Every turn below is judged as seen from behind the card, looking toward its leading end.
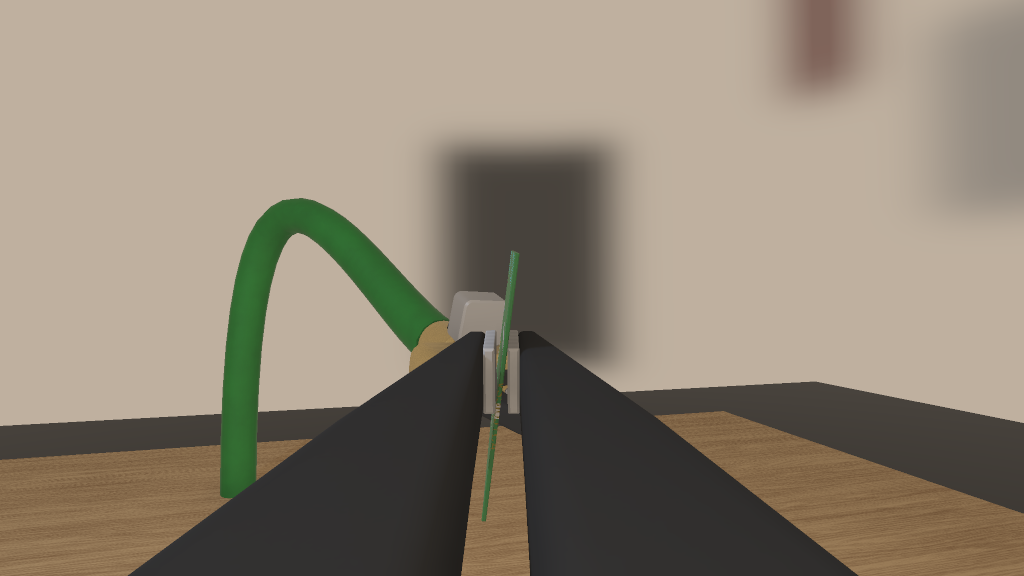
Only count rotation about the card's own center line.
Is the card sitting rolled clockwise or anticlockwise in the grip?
clockwise
